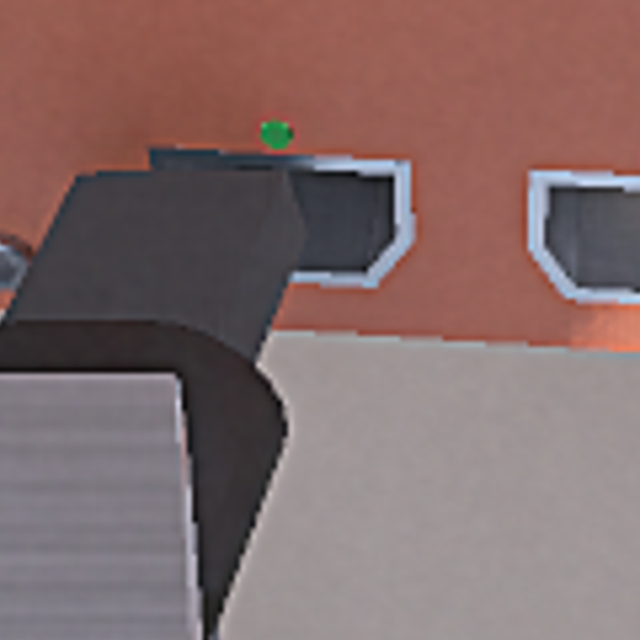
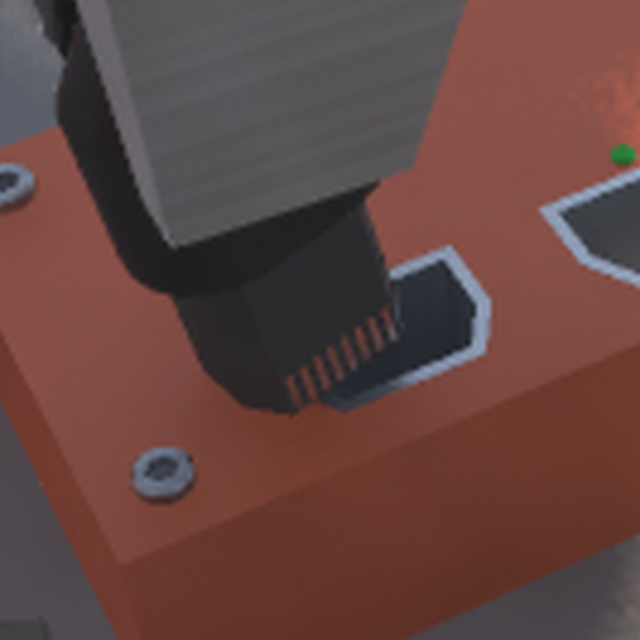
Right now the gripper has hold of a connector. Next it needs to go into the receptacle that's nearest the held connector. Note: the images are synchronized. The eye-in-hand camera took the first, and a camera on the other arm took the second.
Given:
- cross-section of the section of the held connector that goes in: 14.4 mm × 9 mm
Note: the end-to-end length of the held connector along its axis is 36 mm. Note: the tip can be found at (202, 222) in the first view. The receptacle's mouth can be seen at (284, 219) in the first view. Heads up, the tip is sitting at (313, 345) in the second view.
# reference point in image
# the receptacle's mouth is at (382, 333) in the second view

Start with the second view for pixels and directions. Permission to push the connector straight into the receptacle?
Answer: No. Swing the connector's rear end 7° right, pivoting on its tip. Roll it 12° clockwise, as seen from its rear end. Move the connector 5 mm right and 1 mm farther from the camera. Then slide it straight in.
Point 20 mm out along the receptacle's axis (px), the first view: (237, 449)
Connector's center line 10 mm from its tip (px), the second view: (279, 255)
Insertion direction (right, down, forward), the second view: [0.10, 0.73, 0.68]
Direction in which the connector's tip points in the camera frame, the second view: [0.22, 0.69, 0.69]
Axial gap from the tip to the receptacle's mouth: 1 mm
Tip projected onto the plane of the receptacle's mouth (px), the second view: (315, 356)
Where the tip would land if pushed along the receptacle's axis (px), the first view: (205, 209)
